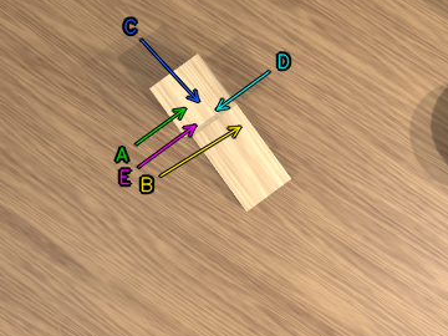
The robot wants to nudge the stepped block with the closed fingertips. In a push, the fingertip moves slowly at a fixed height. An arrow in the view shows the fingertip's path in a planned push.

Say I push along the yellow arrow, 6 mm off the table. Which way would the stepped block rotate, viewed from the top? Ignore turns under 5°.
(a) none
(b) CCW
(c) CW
b
